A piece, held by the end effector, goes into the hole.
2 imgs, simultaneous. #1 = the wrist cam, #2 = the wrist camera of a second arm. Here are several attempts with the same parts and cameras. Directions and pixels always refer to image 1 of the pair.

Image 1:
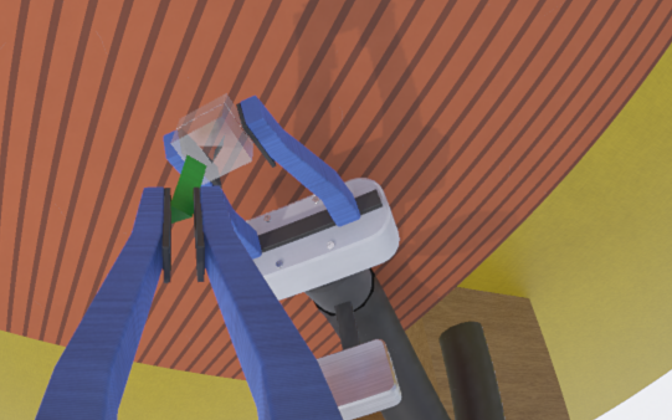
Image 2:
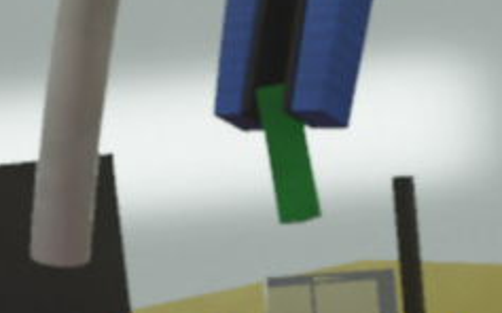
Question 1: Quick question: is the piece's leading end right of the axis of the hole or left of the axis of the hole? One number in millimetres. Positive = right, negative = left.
-5.7

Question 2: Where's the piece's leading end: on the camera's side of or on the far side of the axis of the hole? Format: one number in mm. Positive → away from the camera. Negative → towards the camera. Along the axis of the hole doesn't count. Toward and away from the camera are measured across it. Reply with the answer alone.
-0.5

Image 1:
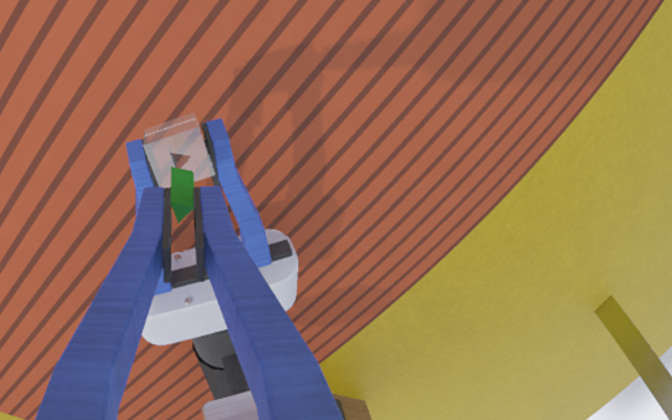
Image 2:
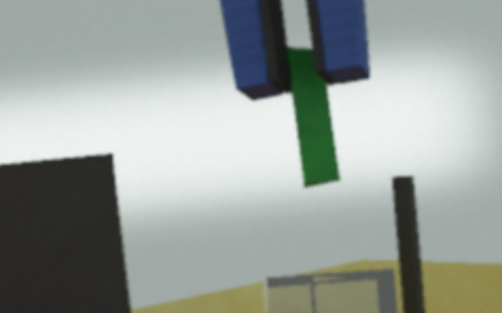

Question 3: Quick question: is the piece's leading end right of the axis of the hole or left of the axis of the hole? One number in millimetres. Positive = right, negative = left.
-0.3

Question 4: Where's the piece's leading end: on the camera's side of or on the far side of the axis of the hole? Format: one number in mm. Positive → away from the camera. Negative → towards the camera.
-1.7
